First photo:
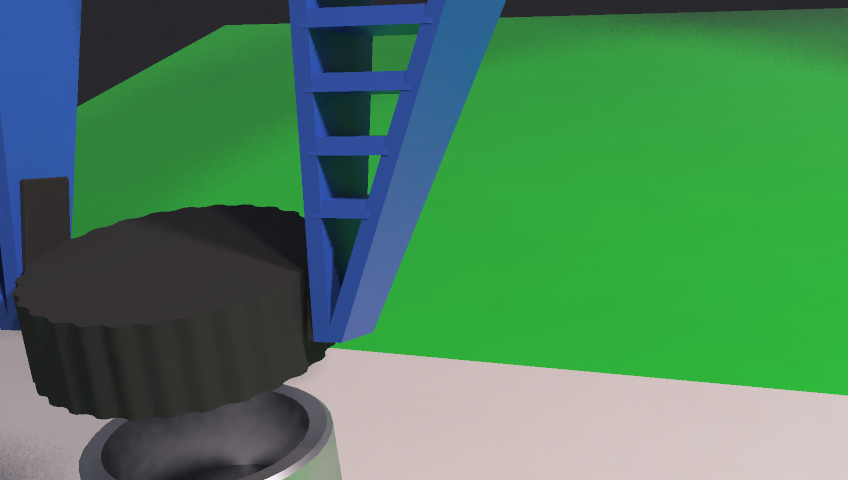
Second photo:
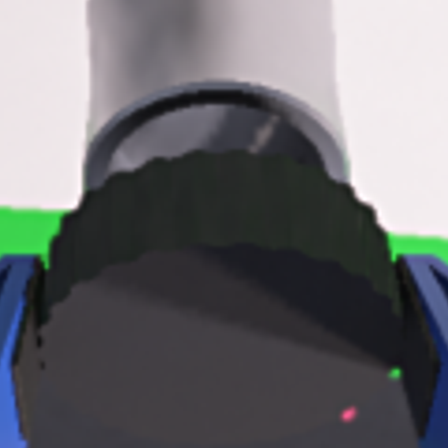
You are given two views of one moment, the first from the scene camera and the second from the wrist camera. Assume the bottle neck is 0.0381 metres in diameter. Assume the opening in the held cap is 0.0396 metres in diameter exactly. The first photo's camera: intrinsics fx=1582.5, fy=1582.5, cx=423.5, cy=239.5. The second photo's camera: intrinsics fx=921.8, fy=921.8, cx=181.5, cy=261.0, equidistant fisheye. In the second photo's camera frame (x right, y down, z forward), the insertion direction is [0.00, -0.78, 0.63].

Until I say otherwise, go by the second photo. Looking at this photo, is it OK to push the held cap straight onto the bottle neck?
Yes. It's lined up and straight, so push it straight on.
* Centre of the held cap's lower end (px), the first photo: (187, 346)
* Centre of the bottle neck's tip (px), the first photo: (205, 436)
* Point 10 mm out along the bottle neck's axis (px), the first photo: (194, 376)
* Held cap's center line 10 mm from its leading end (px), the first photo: (175, 284)
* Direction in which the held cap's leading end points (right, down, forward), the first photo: [0.12, 0.93, 0.36]
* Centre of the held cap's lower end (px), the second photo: (219, 272)
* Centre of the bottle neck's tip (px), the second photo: (216, 188)
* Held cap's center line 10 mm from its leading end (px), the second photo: (221, 335)
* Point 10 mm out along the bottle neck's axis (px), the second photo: (218, 242)
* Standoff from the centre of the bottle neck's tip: 14.9 mm
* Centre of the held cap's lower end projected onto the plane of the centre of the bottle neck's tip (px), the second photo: (216, 188)
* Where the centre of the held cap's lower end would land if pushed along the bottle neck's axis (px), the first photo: (205, 436)
